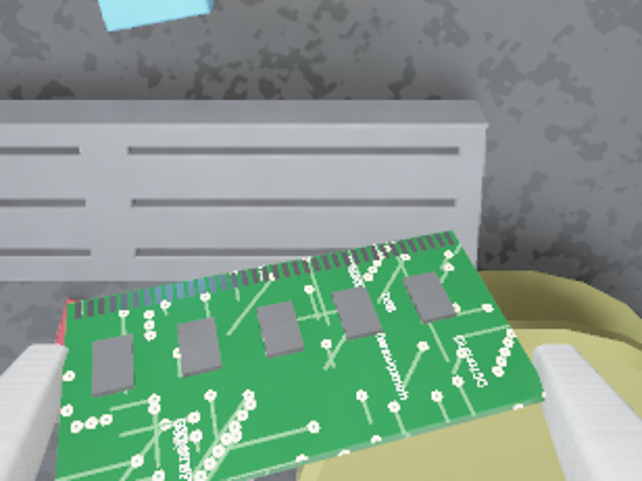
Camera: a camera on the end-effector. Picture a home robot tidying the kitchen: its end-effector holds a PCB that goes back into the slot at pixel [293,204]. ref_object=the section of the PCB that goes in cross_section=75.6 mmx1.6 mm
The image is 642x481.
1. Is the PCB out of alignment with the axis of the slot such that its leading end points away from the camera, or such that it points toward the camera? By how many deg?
toward, 7°

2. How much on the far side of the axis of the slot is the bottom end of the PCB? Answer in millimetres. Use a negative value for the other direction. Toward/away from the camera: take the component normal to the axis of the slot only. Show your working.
Leading end at [272, 266], slot at [293, 204]
Gap along the axis ≈ 27.8 mm
Pushed straight in, it lands at [278, 184]
Its miss has a component of 19.1 px toward the camera
Scale that way ≈ 3.7 px/mm
Offset = 19.1 / 3.7 = 5.2 mm
Answer: -5.2
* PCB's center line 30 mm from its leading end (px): [312, 415]
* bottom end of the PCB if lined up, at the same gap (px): [291, 289]
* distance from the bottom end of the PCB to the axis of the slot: 6.5 mm
